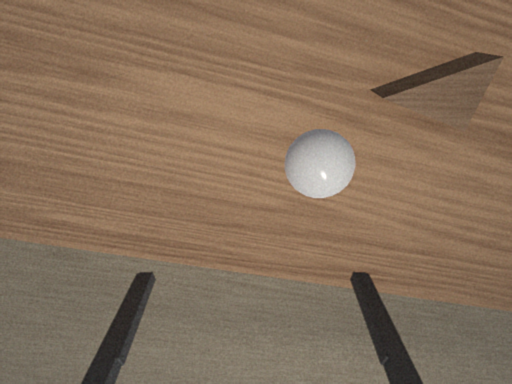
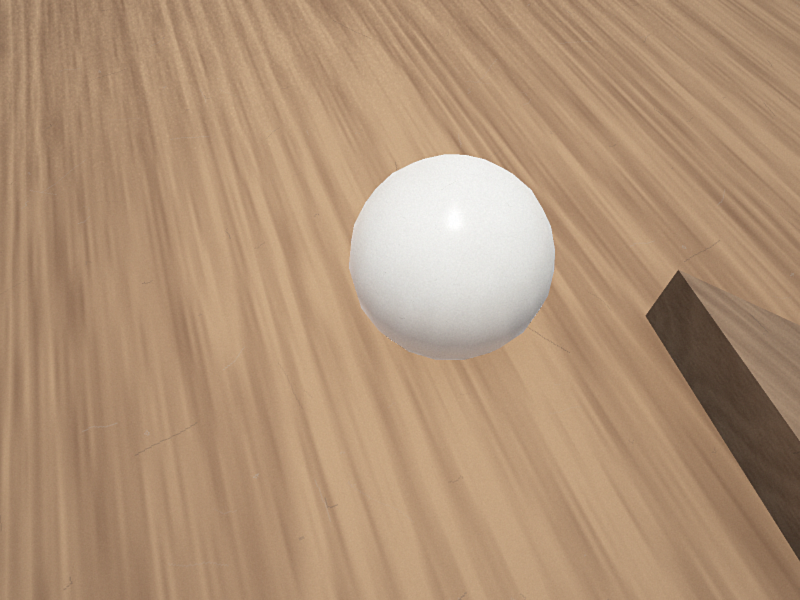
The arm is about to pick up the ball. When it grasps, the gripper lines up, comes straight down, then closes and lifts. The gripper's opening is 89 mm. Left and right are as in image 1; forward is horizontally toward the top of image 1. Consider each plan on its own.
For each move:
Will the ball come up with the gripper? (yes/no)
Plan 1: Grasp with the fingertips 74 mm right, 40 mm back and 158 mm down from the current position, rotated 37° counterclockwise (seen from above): yes
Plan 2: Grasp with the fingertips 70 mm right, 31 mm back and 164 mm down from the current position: yes
